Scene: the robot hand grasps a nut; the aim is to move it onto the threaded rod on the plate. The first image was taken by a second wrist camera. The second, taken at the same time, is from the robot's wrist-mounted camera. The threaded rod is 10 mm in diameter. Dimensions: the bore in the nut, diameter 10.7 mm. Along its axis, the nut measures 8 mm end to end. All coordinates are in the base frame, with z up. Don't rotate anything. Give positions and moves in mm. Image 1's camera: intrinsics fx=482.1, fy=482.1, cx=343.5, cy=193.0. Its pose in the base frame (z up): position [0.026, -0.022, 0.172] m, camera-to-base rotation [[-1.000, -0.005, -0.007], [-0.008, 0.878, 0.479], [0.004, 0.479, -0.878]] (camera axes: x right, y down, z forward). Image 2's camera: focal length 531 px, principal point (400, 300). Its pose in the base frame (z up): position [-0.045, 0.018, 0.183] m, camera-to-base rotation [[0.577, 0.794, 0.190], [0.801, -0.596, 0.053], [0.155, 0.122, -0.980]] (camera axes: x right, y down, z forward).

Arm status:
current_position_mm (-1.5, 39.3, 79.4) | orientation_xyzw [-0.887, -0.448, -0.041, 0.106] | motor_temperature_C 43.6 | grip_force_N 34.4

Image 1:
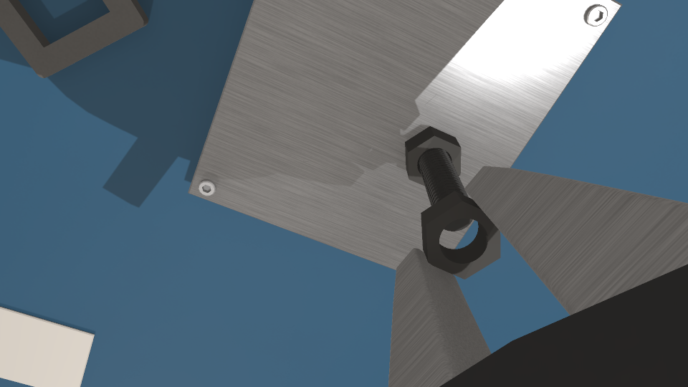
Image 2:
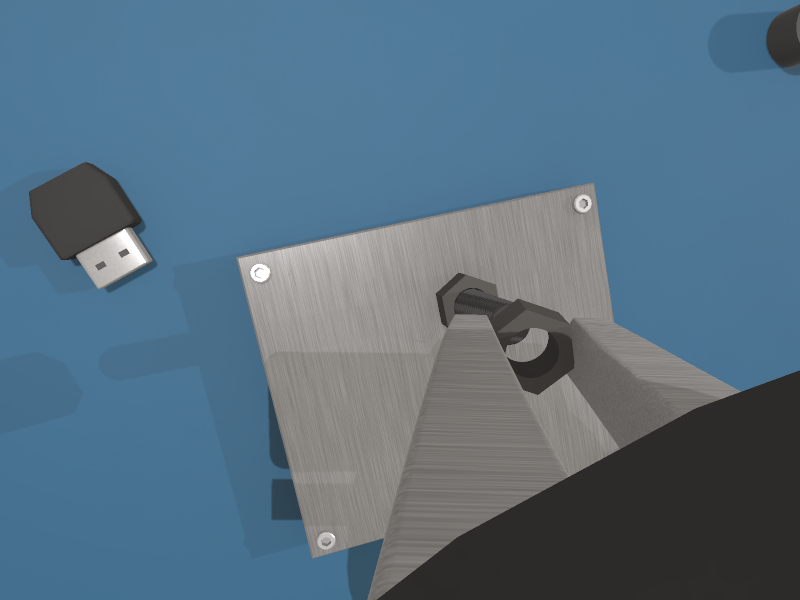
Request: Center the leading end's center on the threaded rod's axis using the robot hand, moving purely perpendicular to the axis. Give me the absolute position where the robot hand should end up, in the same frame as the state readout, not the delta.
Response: (-3.1, 40.4, 79.4)
